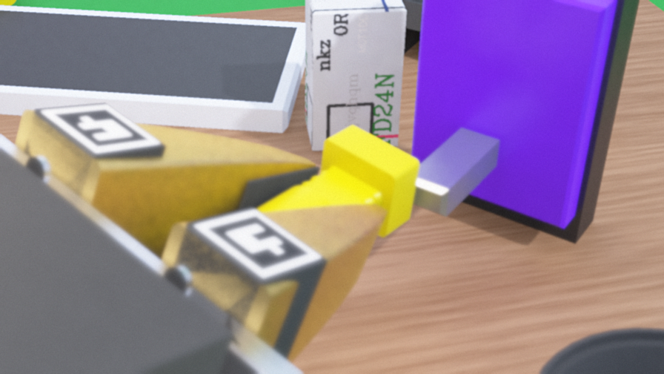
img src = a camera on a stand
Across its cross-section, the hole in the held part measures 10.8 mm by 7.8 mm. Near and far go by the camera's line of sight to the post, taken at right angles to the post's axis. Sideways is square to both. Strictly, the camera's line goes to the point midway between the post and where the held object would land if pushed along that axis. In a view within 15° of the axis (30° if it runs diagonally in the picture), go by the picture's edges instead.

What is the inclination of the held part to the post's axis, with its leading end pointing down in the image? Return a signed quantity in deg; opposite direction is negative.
+6

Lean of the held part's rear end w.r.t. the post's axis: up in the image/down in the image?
Up

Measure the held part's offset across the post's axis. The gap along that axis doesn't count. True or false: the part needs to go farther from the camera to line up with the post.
False

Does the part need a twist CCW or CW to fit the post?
It needs a 5° twist CCW.

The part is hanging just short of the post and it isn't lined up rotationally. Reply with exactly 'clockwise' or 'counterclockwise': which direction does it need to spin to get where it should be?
counterclockwise

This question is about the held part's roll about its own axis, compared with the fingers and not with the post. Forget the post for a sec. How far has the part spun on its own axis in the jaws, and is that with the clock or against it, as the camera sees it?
4 degrees against the clock

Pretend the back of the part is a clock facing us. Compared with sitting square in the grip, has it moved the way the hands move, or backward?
It has moved backward, 4°.

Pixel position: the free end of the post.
(424, 198)

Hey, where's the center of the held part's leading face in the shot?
(380, 172)

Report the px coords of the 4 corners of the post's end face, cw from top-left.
(409, 182), (441, 194), (439, 213), (408, 201)

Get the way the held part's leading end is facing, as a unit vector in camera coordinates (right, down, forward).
[0.65, -0.40, 0.65]

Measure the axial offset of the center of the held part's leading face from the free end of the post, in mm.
1.3 mm

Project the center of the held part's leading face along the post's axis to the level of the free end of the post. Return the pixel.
(383, 169)
